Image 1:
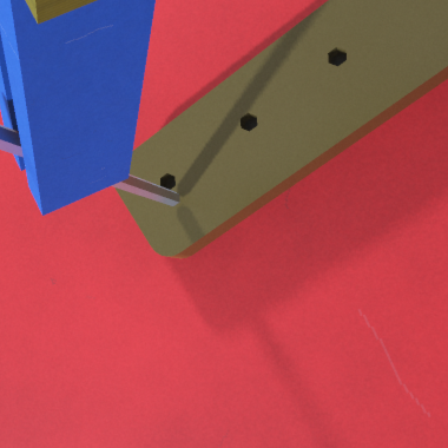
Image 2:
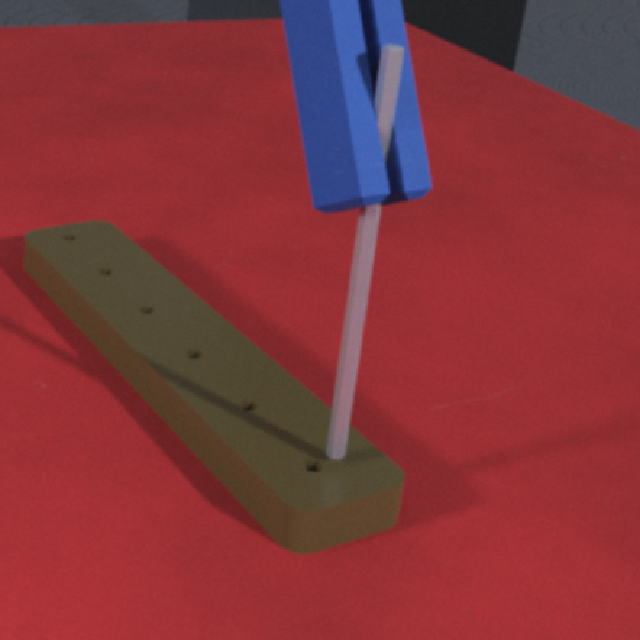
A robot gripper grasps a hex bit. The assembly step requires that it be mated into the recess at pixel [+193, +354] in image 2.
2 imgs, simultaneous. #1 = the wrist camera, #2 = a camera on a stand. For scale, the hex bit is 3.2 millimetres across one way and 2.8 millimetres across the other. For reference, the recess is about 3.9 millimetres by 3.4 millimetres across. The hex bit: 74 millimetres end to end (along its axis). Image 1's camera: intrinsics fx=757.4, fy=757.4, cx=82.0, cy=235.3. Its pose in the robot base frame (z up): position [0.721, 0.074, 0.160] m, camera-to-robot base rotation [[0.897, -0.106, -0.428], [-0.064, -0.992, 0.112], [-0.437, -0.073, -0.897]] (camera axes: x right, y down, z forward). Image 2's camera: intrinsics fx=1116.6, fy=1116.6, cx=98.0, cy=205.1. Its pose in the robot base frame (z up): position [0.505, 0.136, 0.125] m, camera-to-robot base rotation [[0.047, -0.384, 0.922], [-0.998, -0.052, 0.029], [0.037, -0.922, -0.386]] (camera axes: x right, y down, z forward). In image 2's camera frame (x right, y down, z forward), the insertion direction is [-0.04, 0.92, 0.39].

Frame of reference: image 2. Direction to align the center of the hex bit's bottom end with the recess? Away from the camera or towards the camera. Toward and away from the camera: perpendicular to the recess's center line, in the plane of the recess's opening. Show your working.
Image 2: leading end at [335, 455], recess at [193, 354]
Image 1: leading end at [173, 198], recess at [337, 56]
Let g be the gap along the axis, d the offset away from image 2's camera, and s the offset to the right in image 2
s ≈ 28.4 mm
In image 2 it looks -15.4 mm out along the axis: 0.87 g + 0.5 d - 0.04 s = -15.4
In image 1 it looks -40.4 mm across the axis (right is positive): 0.9 d - 0.43 s = -40.4
Solving: g = 1.6 mm, d = -31.3 mm
=> away
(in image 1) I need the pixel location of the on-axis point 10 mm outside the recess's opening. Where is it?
[329, 41]
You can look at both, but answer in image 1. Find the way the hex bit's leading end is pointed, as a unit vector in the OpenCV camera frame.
[0.44, 0.07, 0.90]
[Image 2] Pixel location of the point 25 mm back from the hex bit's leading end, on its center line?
[353, 330]
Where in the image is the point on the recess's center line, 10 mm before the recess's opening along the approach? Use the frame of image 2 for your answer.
[197, 311]
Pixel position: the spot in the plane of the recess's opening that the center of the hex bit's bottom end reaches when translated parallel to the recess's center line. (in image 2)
[334, 462]
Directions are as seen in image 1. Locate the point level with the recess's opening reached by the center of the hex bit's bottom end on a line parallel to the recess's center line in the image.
[175, 199]
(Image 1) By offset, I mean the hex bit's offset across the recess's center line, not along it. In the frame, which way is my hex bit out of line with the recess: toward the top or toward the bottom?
bottom
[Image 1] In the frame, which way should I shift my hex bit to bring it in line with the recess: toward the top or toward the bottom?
top
